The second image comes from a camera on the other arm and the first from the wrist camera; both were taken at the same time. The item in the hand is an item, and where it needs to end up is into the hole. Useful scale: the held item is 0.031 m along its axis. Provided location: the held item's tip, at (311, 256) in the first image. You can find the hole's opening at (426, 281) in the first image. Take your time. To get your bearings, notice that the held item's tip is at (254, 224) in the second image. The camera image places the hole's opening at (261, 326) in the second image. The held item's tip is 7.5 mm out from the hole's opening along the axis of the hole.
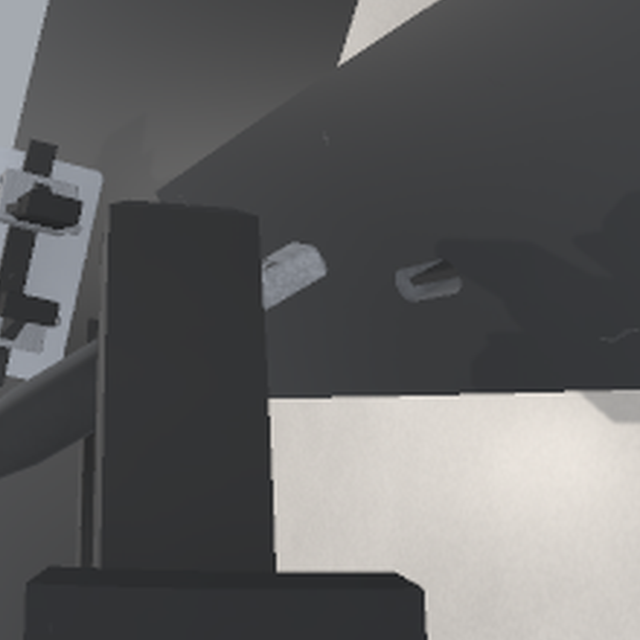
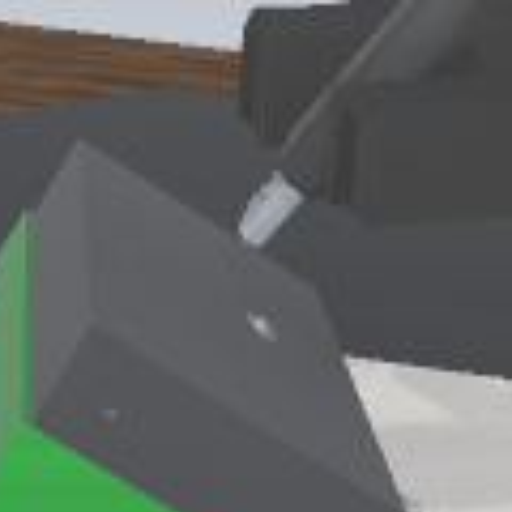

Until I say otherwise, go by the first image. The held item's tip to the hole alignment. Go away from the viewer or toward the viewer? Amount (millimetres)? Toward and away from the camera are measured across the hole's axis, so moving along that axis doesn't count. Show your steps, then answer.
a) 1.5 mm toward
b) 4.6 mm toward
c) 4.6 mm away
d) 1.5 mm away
The first image: tip at (311, 256), hole at (426, 281)
The second image: tip at (254, 224), hole at (261, 326)
Let g be the gap along the axis, d the offset away from the first image's camera, and s the offset downward in the first image
s ≈ -5.8 mm
In the first image it looks 6.9 mm out along the axis: 0.83 g + 0.56 d + 0.03 s = 6.9
In the second image it looks 7.0 mm out along the axis: 0.99 g - 0.13 d + 0.04 s = 7.0
Solving: g = 7.5 mm, d = 1.5 mm
Answer: a

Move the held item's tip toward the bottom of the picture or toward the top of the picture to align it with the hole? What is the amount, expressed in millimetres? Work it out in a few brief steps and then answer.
Tip at (311, 256), hole at (426, 281)
Gap along the axis ≈ 7.5 mm
Pushed straight in, it lands at (384, 221)
Its miss has a component of 72.6 px toward the top of the picture
Scale that way ≈ 12.6 px/mm
Offset = 72.6 / 12.6 = 5.8 mm
Answer: 5.8 mm down

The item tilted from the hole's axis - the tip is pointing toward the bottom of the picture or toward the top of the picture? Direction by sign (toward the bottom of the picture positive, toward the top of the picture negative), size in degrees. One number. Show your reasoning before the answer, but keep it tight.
Tip at (311, 256)
20 mm back along its center line: (85, 389)
If it were straight, that would be at (79, 367)
The difference has a component of 19.2 px toward the bottom of the picture
At about 13.73 px/mm, that's 19.2 / 13.73 = 1.4 mm
Its tail end leans asin(1.4 / 20) = 4° that way, so its tip points toward the top of the picture
Answer: -4

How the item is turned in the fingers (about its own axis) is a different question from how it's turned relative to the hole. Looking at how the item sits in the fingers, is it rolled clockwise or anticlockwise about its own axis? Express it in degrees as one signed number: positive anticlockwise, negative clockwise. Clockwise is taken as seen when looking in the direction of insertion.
-27

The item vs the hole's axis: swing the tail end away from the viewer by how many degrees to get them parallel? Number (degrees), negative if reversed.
-19

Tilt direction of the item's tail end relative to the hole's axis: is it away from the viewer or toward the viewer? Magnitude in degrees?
19 degrees away

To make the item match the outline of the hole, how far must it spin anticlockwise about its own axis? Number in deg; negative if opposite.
4
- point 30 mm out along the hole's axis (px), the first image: (89, 456)
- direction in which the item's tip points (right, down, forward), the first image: [0.86, -0.51, -0.03]
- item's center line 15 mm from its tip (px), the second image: (362, 101)
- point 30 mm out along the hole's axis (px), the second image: (445, 30)
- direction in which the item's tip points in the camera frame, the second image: [-0.65, 0.56, 0.52]
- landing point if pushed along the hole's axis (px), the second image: (209, 298)

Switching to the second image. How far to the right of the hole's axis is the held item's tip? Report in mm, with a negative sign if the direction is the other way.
-5.1
